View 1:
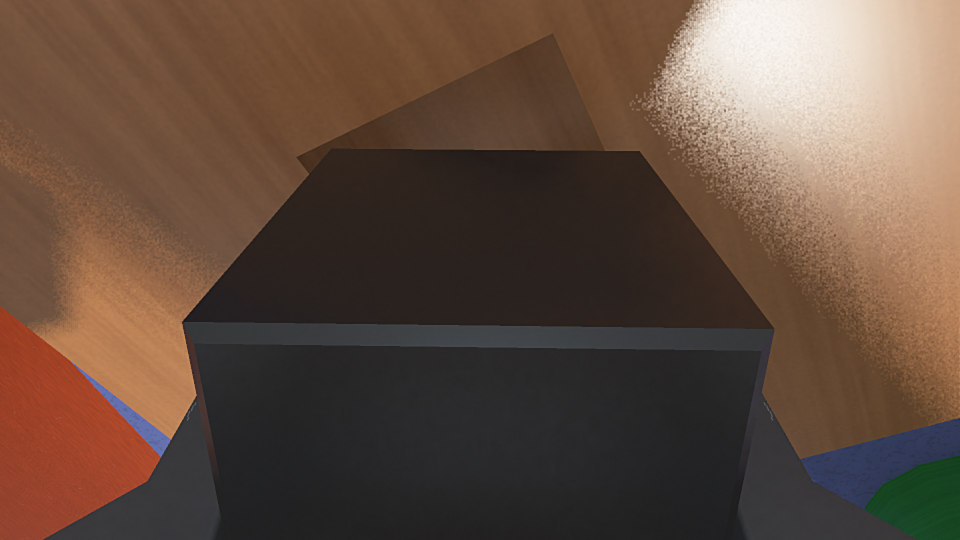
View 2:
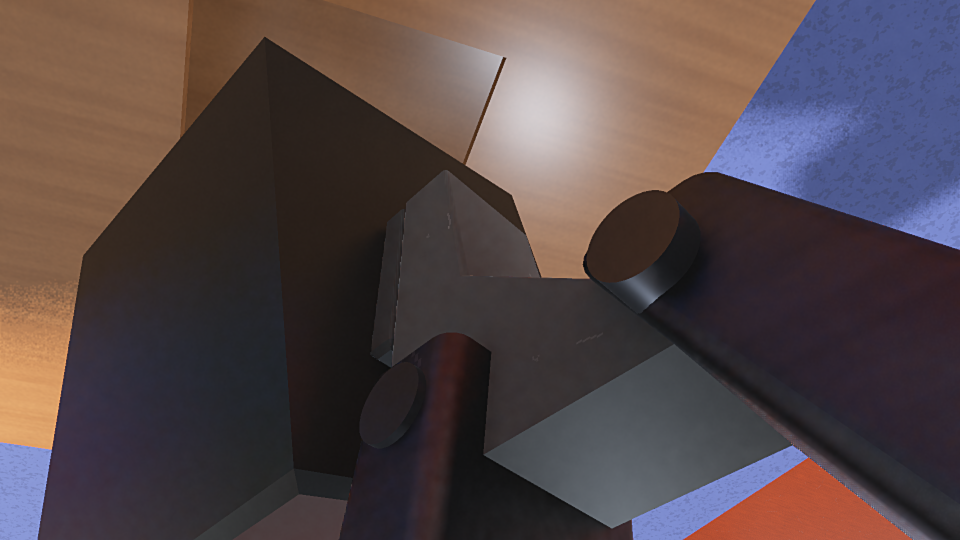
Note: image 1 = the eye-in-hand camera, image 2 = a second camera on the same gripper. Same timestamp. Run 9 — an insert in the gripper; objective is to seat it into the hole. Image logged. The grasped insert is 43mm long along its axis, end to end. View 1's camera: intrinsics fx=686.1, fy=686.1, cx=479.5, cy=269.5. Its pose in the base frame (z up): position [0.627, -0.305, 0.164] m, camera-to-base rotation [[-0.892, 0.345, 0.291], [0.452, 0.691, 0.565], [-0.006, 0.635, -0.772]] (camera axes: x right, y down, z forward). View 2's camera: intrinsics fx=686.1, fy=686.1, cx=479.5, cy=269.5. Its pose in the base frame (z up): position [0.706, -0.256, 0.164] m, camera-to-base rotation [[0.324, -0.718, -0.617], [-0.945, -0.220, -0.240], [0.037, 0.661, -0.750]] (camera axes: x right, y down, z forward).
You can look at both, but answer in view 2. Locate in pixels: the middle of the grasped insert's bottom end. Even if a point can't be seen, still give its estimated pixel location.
(307, 218)
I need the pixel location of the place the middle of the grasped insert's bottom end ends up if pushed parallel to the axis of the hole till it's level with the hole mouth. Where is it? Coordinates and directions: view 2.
(326, 143)
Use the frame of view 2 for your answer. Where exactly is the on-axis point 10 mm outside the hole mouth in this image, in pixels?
(317, 184)
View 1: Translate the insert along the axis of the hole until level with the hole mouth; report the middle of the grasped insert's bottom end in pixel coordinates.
(484, 209)
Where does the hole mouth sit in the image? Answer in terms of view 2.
(328, 143)
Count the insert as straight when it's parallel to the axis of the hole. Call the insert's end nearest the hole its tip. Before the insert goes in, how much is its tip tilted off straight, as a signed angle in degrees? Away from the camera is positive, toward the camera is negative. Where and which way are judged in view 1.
+15.1°
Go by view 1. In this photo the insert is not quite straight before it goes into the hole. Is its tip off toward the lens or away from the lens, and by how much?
Away from the lens, 15.1°
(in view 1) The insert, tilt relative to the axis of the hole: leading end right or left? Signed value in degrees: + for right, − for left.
0.7
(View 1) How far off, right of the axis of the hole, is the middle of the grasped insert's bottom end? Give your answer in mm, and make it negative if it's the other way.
0.2
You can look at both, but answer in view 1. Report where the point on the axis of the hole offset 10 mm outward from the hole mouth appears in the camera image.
(482, 250)
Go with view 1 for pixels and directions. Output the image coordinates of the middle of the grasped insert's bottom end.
(484, 285)
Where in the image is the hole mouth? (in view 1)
(482, 208)
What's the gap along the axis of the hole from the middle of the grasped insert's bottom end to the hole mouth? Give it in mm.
17.0 mm
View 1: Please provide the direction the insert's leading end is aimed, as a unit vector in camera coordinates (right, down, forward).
[0.02, -0.41, 0.91]
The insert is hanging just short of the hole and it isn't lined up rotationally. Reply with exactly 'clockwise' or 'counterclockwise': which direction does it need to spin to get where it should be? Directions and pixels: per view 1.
counterclockwise
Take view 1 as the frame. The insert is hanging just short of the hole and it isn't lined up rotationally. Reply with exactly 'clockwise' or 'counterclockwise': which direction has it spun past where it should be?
clockwise
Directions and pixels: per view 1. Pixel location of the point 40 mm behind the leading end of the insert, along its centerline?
(476, 521)
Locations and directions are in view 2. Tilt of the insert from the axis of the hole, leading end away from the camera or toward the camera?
Toward
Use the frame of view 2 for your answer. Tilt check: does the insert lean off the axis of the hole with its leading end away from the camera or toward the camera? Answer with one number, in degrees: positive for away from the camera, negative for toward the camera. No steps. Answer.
-6.0
